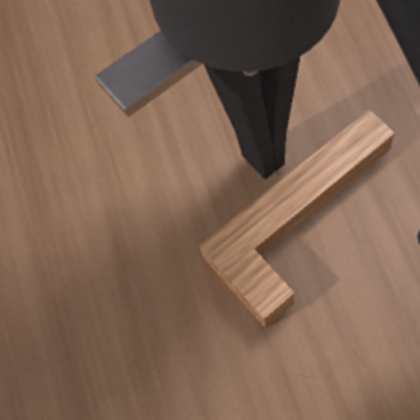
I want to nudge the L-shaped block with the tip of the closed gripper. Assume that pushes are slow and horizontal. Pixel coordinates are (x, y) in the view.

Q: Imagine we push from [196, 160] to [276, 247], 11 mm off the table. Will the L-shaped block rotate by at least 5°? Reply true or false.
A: true
